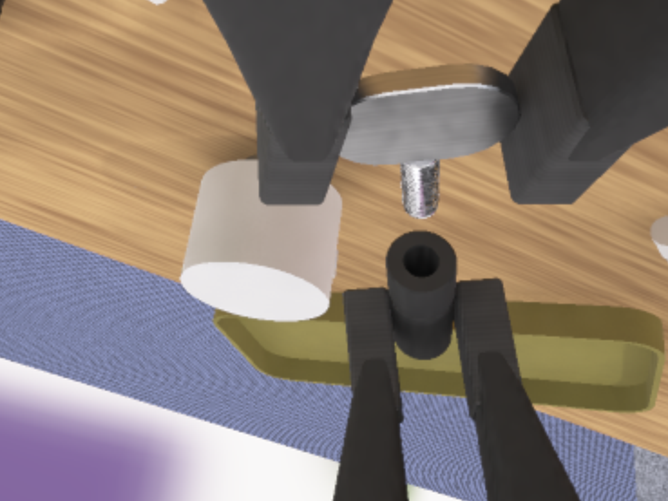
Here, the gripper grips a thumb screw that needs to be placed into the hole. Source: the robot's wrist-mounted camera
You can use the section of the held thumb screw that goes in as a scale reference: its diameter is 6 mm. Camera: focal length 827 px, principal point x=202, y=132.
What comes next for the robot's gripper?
It's lined up and straight, so slide it straight in.
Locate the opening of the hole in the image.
x=421, y=261
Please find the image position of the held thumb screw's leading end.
x=420, y=203
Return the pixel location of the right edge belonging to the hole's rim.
x=439, y=261
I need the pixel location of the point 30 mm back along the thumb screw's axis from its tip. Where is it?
x=419, y=102
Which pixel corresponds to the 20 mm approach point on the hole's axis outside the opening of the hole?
x=420, y=213
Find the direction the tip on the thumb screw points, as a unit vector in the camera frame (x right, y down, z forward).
[0.22, 0.53, 0.82]
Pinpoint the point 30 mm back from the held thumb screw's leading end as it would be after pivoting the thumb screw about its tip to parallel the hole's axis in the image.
x=419, y=102
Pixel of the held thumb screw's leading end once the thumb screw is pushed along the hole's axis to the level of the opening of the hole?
x=421, y=261
